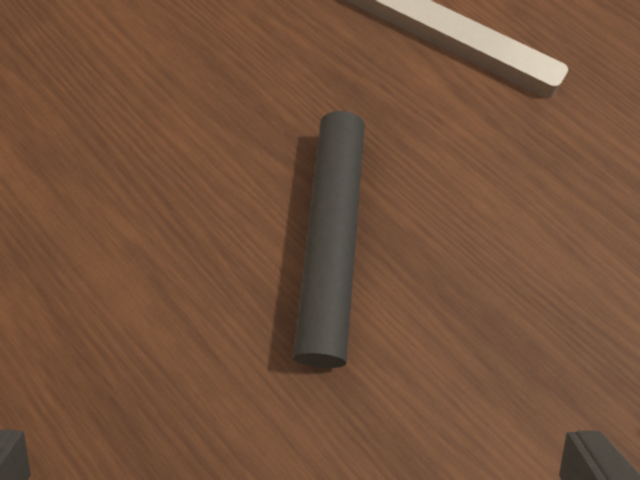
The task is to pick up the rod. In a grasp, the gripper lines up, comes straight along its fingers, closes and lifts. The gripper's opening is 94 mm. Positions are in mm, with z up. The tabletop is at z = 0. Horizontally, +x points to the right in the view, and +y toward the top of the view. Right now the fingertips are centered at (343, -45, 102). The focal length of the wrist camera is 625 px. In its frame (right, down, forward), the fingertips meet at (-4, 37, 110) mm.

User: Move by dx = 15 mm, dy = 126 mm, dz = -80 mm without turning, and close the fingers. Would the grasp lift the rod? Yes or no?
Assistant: No

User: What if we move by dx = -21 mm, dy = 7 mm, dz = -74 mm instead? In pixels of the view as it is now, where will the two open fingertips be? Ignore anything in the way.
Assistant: (60, 458) and (389, 458)

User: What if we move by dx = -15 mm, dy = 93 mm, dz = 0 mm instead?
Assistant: (42, 43) and (435, 51)
